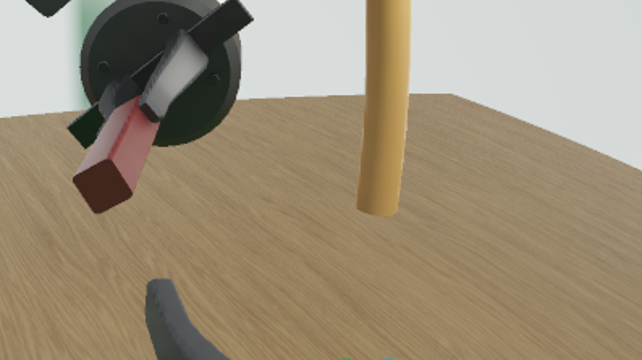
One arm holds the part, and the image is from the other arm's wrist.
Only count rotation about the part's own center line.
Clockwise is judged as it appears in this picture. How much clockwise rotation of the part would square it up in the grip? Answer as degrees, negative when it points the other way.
-8
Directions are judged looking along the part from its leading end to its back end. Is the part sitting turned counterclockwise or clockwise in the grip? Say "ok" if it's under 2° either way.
Clockwise
